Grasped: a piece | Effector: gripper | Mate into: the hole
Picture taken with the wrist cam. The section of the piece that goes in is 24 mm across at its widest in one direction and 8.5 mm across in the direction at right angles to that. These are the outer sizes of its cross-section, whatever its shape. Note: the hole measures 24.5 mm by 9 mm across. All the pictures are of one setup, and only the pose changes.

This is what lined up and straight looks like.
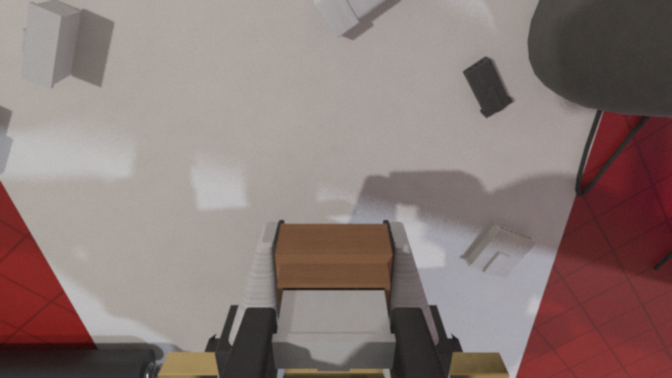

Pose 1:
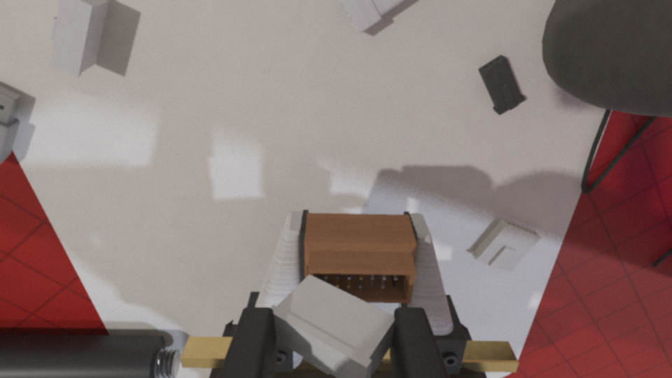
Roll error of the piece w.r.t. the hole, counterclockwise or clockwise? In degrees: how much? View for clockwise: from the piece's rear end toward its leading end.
counterclockwise, 1.3°
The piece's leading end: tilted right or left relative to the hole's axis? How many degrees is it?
right, 33.5°
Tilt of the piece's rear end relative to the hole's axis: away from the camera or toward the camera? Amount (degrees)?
toward, 3.8°
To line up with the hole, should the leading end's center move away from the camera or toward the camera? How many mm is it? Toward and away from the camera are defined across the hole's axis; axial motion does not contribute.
away, 0.6 mm
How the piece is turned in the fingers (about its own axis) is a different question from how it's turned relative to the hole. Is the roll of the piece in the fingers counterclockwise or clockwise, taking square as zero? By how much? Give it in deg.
clockwise, 0.3°
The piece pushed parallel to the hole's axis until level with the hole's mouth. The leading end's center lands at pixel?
x=349, y=285

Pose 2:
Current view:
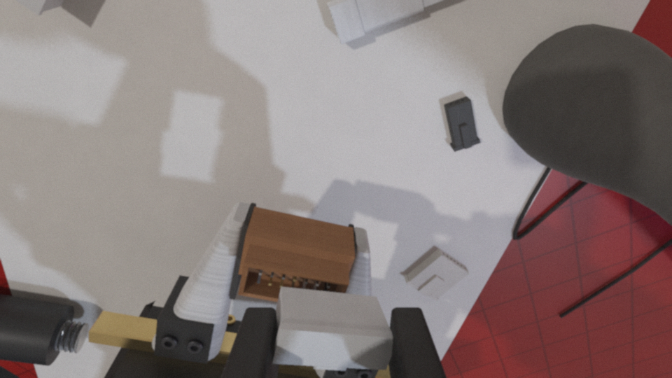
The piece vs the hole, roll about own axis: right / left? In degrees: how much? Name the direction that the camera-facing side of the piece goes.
left, 0.2°
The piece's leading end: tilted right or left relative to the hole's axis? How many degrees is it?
left, 8.6°
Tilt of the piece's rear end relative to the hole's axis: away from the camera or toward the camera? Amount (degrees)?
toward, 9.5°
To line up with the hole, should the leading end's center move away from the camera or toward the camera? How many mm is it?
away, 0.7 mm
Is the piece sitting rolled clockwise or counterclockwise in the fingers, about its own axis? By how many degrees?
clockwise, 13.9°
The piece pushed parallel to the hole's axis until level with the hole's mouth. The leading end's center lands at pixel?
x=326, y=289

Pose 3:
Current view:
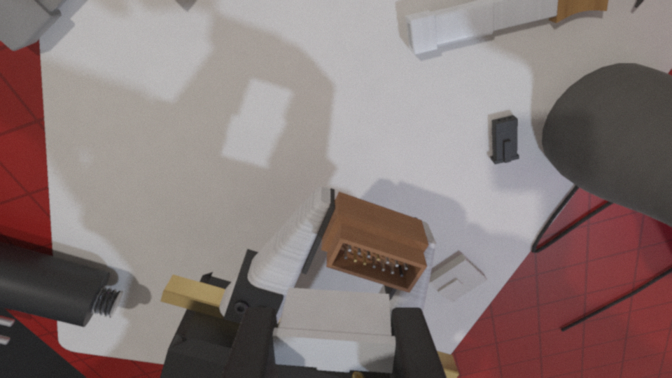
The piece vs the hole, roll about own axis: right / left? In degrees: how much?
left, 20.6°
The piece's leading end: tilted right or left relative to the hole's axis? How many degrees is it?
right, 3.0°
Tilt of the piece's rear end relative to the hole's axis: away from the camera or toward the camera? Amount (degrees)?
toward, 1.7°
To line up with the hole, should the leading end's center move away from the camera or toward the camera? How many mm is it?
away, 5.1 mm
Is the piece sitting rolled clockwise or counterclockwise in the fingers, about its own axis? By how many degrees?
clockwise, 0.6°
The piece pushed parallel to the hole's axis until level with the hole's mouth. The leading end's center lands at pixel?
x=339, y=254

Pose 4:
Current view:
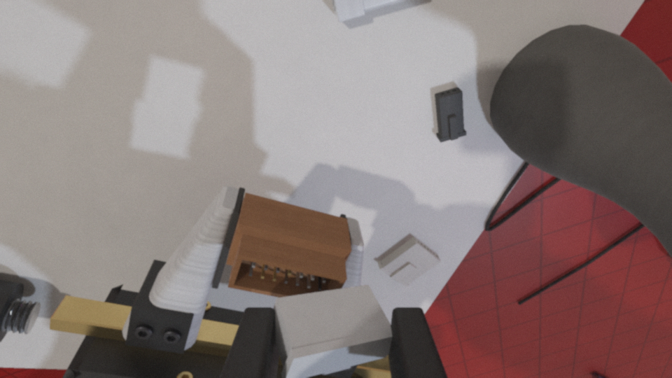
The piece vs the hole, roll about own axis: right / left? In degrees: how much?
left, 4.7°
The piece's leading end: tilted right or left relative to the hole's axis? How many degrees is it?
left, 19.0°
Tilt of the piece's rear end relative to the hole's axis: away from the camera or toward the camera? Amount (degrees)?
away, 5.5°
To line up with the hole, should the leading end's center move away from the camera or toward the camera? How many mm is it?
toward, 2.0 mm
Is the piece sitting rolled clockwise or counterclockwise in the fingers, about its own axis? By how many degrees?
clockwise, 17.4°
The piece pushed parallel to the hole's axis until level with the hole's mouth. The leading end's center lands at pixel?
x=319, y=288

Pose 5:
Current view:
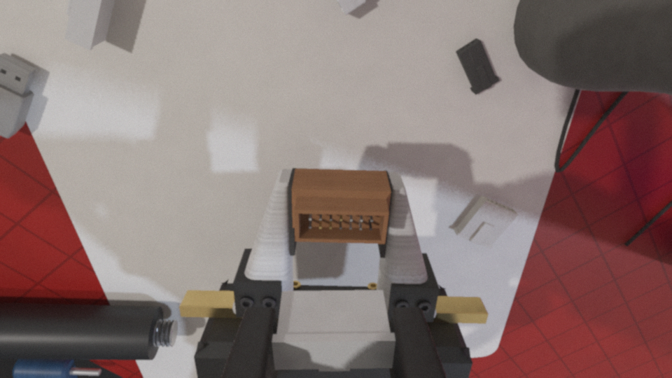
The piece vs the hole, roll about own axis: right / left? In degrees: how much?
left, 1.5°
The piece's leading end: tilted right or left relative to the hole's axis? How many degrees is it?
left, 1.2°
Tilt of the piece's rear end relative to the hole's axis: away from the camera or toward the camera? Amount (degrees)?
toward, 0.3°
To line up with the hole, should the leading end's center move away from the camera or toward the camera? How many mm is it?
toward, 4.5 mm
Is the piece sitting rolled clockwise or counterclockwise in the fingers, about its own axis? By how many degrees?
clockwise, 0.4°
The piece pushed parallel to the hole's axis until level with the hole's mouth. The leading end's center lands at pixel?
x=332, y=239

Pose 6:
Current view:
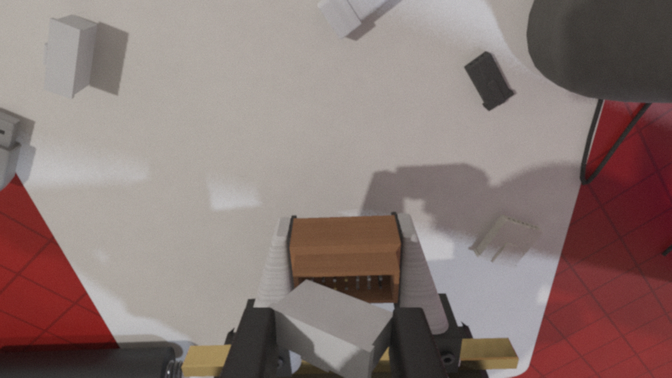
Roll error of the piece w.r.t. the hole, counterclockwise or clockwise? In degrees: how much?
clockwise, 2.3°
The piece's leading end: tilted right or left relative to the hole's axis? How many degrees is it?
right, 29.6°
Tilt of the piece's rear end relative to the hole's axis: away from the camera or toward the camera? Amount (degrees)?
toward, 15.2°
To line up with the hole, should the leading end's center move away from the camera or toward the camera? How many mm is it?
toward, 0.1 mm
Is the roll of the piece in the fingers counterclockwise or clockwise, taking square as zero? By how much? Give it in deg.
clockwise, 3.7°
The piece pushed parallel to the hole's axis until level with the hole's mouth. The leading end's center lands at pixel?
x=346, y=289

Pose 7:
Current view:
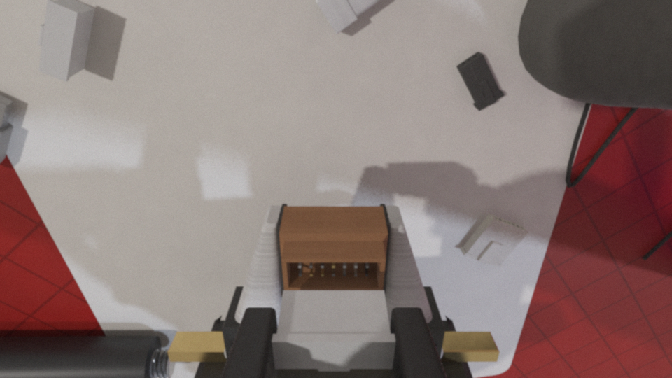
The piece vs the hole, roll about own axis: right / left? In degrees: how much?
0.0°
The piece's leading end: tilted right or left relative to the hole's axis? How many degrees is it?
0.0°
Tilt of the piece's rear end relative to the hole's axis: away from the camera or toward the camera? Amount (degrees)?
0.0°
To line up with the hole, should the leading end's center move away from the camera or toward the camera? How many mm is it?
away, 0.2 mm
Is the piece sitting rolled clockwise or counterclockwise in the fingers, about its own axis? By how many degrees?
0.0°
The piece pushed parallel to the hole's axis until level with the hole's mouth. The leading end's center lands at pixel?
x=333, y=274
